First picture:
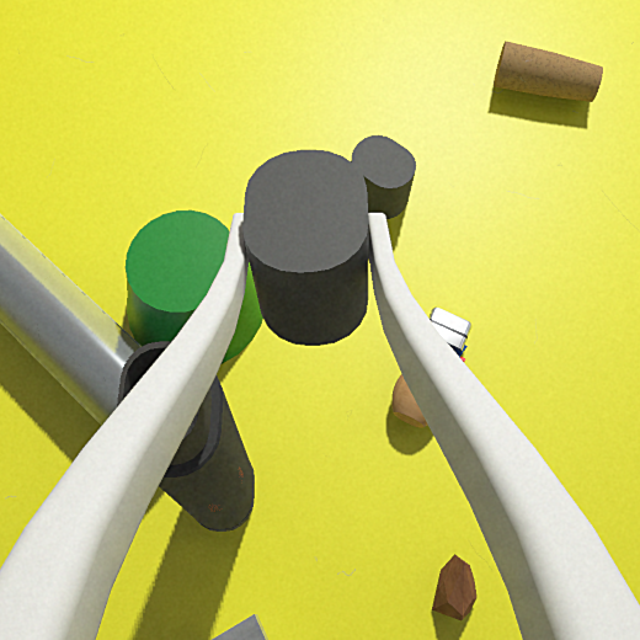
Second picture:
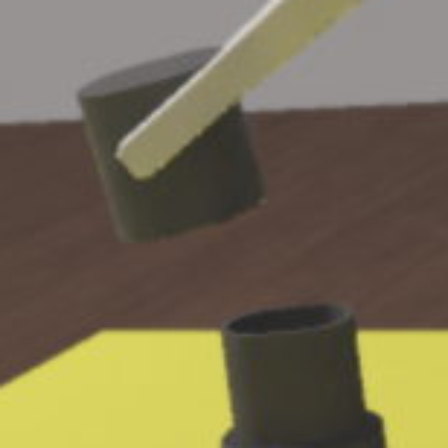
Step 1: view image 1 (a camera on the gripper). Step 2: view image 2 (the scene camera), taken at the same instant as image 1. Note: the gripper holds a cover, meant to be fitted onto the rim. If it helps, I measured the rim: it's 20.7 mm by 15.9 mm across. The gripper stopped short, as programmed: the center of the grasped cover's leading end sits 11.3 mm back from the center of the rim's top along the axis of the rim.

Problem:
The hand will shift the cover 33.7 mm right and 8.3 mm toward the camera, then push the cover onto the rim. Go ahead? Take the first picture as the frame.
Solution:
No. That move goes the wrong way. Tilt the cover's top 9° toward the camera, pivoting on its lower end. Shift the cover 33.7 mm left and 8.3 mm toward the camera. Then push it straight on.
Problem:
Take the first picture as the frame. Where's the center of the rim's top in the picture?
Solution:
[159, 393]
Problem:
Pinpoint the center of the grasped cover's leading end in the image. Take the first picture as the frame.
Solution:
[314, 286]
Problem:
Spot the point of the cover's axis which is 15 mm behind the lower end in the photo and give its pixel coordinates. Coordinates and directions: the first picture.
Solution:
[309, 242]
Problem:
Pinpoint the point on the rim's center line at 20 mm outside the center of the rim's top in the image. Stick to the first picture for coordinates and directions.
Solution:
[138, 361]
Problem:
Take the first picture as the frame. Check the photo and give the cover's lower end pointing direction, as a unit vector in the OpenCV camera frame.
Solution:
[0.06, 0.61, 0.79]
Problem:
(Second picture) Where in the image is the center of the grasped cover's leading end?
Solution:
[194, 215]
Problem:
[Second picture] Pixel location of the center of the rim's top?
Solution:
[286, 319]
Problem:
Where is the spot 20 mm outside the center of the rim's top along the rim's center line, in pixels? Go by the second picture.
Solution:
[269, 190]
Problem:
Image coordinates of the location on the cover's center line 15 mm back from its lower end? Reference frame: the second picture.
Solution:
[168, 130]
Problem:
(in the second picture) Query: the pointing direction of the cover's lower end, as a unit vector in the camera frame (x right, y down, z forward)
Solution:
[0.27, 0.95, 0.15]
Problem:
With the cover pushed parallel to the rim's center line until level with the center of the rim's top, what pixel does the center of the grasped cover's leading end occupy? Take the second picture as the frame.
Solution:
[203, 282]
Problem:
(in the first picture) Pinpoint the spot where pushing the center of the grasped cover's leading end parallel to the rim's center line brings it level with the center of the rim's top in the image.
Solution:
[313, 308]
